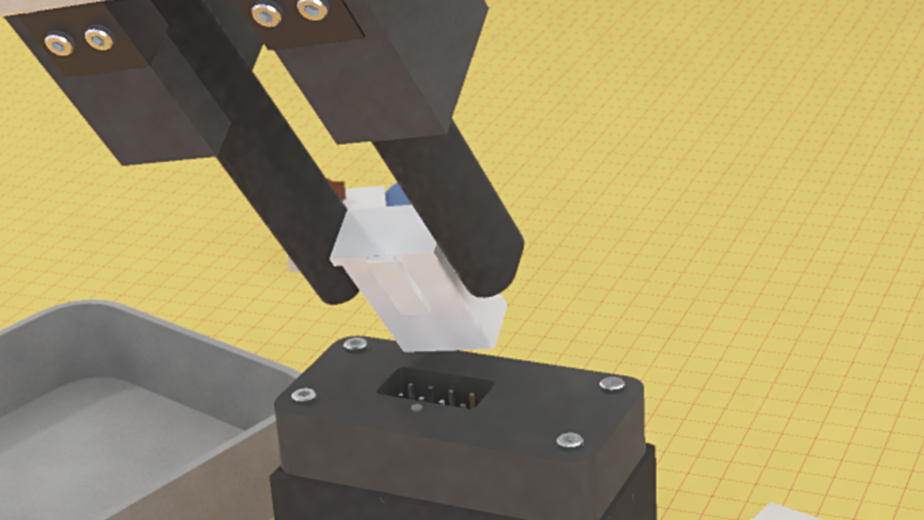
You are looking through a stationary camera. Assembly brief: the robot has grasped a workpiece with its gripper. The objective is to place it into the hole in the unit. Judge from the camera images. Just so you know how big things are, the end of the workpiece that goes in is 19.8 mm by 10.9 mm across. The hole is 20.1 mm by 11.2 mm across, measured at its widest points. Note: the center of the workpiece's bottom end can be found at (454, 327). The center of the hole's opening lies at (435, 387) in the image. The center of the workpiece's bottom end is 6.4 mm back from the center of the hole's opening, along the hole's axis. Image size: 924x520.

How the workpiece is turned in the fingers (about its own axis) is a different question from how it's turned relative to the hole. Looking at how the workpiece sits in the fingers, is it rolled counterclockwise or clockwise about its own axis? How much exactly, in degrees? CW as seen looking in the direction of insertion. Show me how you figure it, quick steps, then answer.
Across its bottom, its midline runs from (409, 329) to (501, 326)
Square in the fingers, that would run from (409, 329) to (501, 326)
So it's rolled about 0°
Final answer: 0°
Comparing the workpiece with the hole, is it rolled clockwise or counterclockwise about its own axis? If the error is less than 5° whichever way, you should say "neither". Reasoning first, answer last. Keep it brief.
Across its bottom, its midline runs from (409, 329) to (501, 326)
Matched to the hole, that would run from (409, 327) to (501, 328)
So it's rolled about 3° counterclockwise
Final answer: neither
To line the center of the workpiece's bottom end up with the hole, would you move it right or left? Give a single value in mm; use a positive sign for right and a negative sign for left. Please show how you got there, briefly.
Bottom at (454, 327), hole at (435, 387)
Gap along the axis ≈ 6.4 mm
Pushed straight in, it lands at (456, 357)
Its miss has a component of 23.2 px right
Scale that way ≈ 5.32 px/mm
Offset = 23.2 / 5.32 = 4.4 mm
Final answer: -4.4
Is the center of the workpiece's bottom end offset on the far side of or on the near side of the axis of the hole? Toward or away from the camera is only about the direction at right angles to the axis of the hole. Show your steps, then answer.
Bottom at (454, 327), hole at (435, 387)
Gap along the axis ≈ 6.4 mm
Pushed straight in, it lands at (456, 357)
Its miss has a component of 28.1 px to the far side
Scale that way ≈ 2.51 px/mm
Offset = 28.1 / 2.51 = 11.2 mm
Final answer: far side
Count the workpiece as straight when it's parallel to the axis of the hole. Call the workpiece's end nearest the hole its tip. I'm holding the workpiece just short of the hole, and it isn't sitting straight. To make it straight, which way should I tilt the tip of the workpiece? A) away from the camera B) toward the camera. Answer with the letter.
B
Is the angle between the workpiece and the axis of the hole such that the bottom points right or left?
right
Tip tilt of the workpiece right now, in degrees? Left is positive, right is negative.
-21°
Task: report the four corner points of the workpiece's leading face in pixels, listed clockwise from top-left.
(416, 307), (508, 302), (494, 349), (401, 352)
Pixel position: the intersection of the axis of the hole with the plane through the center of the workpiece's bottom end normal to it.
(433, 357)
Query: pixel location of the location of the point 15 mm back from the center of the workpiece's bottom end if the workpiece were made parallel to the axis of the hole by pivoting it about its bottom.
(449, 256)
